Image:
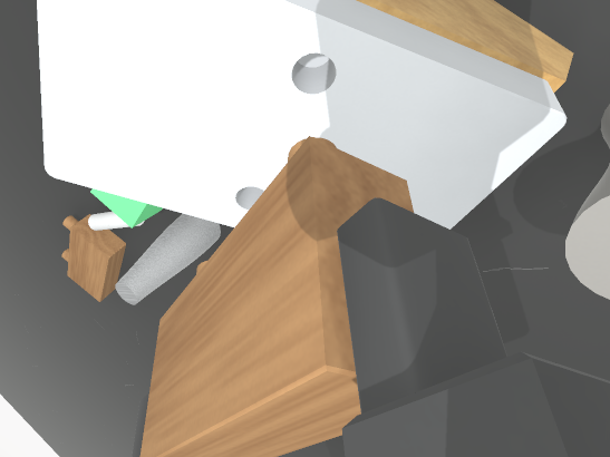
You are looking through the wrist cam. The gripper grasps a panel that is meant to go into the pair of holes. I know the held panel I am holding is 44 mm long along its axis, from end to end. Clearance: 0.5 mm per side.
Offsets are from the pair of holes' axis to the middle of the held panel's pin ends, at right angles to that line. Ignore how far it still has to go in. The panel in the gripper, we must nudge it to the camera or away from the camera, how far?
Away from the camera, 4 mm.
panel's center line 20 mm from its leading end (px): (254, 305)
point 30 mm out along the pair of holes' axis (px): (273, 236)
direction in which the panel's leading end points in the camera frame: [0.02, -0.84, 0.55]
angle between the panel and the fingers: 1.6 deg
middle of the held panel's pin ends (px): (256, 220)
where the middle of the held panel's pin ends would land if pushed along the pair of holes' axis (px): (264, 130)
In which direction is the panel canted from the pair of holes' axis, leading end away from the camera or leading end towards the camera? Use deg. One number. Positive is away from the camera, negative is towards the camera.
-2.4
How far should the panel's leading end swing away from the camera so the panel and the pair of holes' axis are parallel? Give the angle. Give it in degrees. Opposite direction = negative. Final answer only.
2.4
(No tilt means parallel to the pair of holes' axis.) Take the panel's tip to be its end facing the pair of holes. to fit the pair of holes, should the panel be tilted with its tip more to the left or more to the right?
right
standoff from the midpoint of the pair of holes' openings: 30 mm
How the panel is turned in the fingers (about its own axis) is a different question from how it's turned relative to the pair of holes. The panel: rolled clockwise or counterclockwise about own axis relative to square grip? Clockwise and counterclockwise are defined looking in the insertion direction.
counterclockwise
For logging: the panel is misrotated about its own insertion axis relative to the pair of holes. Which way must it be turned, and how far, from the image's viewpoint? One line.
counterclockwise 9.2 degrees
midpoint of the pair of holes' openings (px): (278, 145)
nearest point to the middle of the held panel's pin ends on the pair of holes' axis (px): (273, 235)
